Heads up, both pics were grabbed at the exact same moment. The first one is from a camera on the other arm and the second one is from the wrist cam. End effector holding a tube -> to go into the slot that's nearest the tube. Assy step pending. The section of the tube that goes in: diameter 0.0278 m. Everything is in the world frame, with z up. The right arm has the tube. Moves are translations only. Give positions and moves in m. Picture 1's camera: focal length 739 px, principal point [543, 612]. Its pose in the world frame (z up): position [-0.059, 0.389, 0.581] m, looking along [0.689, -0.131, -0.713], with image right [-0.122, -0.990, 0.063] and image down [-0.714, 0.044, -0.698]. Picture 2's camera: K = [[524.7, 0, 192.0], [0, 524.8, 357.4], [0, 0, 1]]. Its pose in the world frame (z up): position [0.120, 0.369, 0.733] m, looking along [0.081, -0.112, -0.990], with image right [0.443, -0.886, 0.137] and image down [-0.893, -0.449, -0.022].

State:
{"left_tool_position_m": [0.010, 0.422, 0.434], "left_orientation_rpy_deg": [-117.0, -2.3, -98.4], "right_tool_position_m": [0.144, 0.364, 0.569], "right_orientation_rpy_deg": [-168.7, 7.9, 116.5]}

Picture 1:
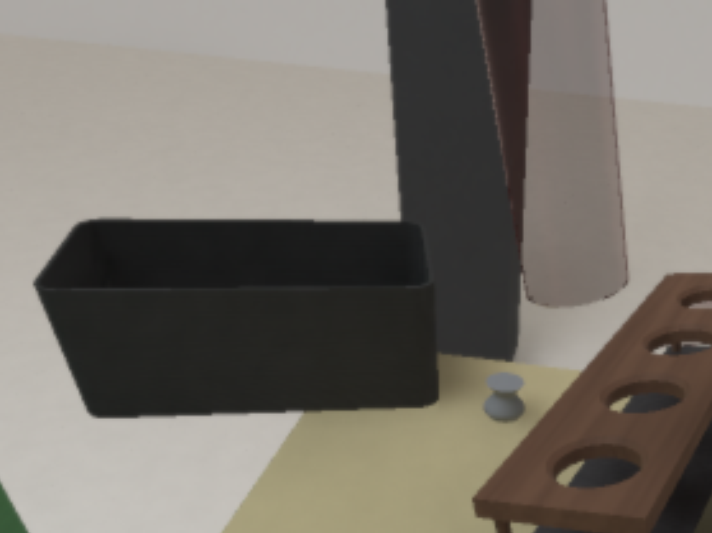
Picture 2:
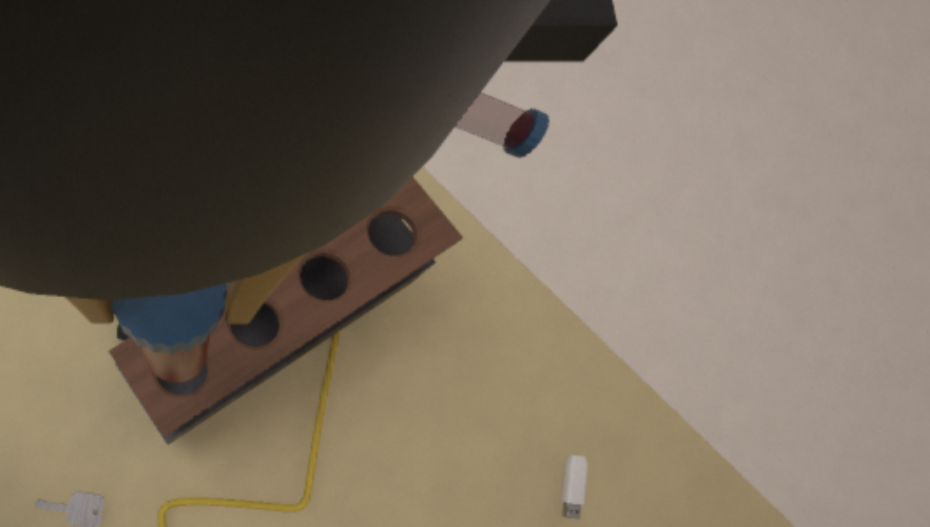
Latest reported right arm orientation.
[-168.7, 7.9, 116.5]
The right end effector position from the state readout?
[0.144, 0.364, 0.569]
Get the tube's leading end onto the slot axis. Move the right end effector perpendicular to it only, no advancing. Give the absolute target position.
[0.147, 0.364, 0.569]
